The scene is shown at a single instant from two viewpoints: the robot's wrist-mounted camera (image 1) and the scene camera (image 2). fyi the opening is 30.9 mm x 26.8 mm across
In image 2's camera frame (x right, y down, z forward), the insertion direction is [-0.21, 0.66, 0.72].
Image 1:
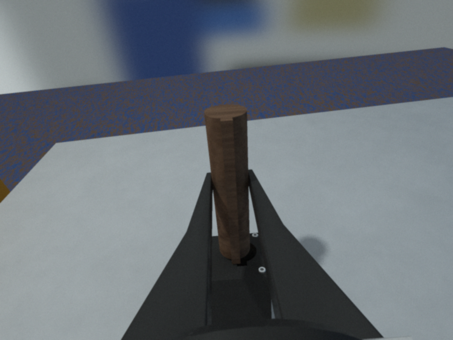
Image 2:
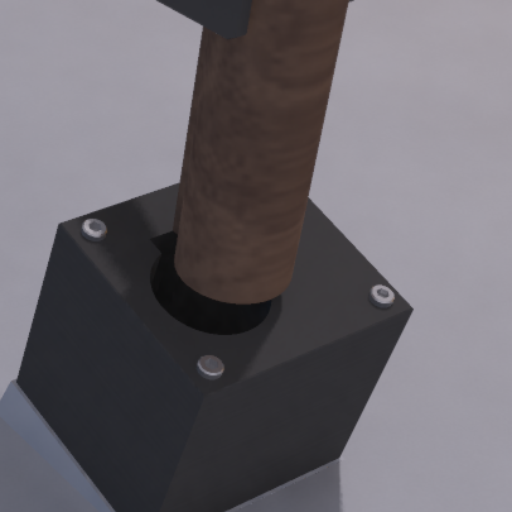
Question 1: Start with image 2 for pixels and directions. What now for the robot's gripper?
Swing the gripped insert's tail end 8° right and 6° to the near side, pivoting on its tip. Move the gripped insert 3 mm left and 4 mm to the near side. Then slide it straight in.
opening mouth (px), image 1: x=240, y=251
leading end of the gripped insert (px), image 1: x=234, y=246
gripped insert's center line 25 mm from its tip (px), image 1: x=233, y=224
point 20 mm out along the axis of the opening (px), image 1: x=239, y=230
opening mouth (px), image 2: x=211, y=287
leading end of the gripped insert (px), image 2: x=233, y=266
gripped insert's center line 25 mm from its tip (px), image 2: x=250, y=169
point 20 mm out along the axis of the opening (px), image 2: x=235, y=221
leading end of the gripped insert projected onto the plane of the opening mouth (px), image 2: x=227, y=281
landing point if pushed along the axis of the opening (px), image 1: x=235, y=251
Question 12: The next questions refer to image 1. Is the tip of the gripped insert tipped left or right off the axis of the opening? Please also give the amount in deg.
1° left
